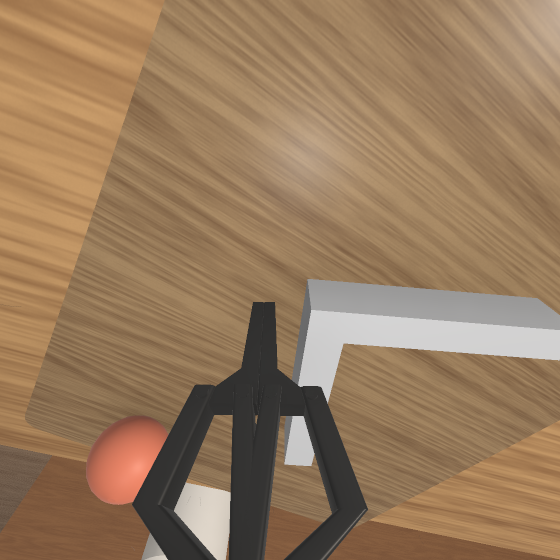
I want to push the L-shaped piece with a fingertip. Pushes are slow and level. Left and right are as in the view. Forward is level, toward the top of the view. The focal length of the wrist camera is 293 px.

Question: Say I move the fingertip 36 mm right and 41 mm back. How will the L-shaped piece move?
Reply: It slides, and turns counterclockwise by about 15° (seen from above).

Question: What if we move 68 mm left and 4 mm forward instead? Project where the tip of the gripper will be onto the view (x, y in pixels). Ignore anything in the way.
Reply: (126, 301)

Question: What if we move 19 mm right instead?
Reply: (303, 309)
